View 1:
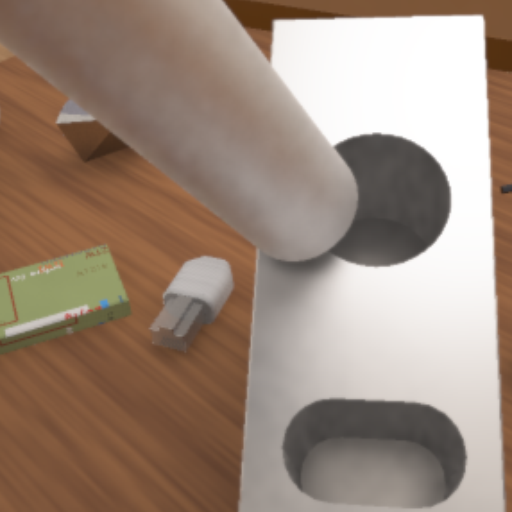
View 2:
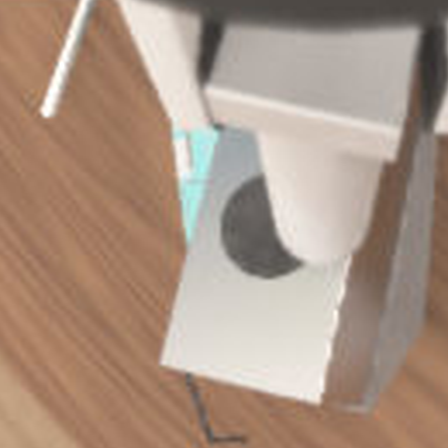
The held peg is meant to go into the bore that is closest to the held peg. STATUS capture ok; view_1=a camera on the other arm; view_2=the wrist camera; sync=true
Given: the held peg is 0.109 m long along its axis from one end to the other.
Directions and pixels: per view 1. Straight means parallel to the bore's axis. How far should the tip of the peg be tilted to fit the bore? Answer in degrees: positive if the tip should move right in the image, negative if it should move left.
-16°
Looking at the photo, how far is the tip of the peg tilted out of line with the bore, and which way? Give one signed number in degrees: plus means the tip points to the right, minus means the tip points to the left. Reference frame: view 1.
16°
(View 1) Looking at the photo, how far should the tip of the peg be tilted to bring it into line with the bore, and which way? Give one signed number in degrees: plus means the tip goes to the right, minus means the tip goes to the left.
-16°
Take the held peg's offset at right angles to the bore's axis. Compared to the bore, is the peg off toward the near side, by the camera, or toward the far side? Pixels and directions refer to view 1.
Toward the near side, 1.5 mm.
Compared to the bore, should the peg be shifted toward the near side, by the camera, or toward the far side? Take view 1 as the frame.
Toward the far side, 1.5 mm.
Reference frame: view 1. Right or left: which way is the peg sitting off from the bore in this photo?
left
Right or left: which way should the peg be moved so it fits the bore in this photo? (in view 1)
right
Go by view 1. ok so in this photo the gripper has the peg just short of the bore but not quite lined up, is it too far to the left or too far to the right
too far to the left
